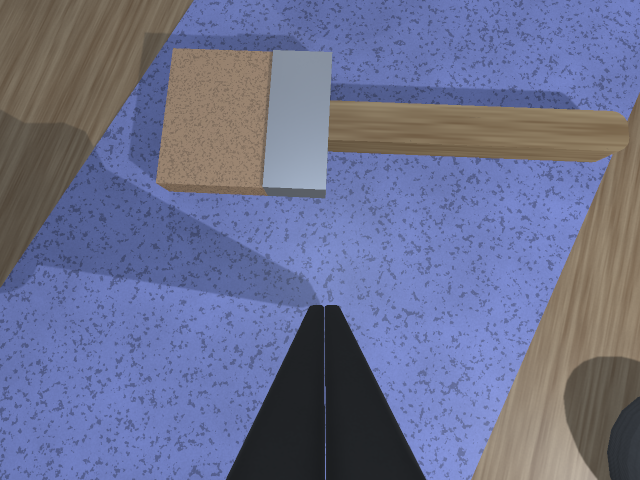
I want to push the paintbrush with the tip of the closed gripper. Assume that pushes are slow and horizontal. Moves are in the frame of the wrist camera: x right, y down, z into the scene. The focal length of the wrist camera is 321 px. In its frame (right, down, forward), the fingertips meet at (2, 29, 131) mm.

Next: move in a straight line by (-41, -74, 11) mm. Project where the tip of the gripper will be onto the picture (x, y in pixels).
(230, 139)

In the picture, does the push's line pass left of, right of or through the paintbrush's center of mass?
Left of it

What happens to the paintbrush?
It slides, and turns clockwise by about 15° (seen from above).
